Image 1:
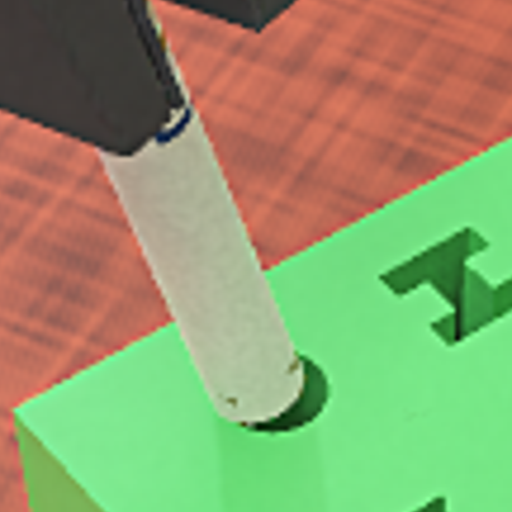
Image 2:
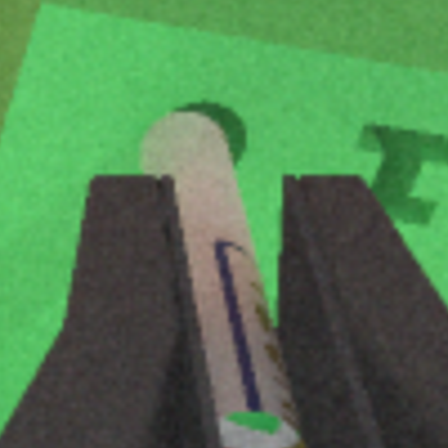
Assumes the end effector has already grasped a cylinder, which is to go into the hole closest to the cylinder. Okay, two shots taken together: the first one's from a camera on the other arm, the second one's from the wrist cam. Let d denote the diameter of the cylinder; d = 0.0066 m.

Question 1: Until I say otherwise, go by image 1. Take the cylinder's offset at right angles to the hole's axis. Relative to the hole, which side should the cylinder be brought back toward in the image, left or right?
Right
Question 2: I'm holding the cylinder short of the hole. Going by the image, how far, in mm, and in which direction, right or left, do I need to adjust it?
0.9 mm, right
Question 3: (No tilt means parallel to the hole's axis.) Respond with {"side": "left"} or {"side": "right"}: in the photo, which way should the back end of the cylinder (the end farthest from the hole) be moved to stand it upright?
{"side": "right"}
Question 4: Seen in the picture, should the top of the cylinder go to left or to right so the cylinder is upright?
right
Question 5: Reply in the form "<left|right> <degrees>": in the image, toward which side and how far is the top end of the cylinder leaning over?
left 14.1
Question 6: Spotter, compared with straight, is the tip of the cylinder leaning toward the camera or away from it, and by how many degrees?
Toward the camera, 4.6°
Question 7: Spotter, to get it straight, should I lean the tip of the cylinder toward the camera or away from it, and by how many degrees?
Away from the camera, 4.6°
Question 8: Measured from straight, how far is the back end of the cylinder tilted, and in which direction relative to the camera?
4.6°, away from the camera
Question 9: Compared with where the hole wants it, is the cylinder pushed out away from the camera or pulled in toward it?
Pulled in
